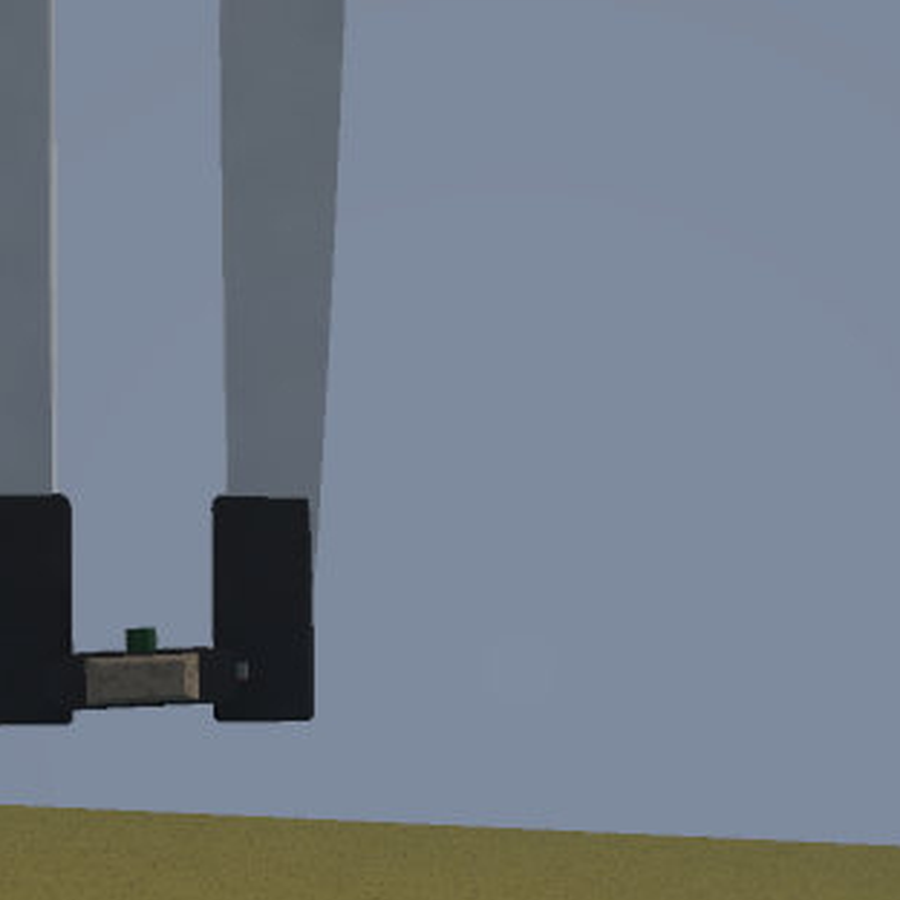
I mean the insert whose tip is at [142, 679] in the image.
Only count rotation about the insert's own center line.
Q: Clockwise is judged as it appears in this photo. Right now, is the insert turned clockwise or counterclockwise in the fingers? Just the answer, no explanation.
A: counterclockwise
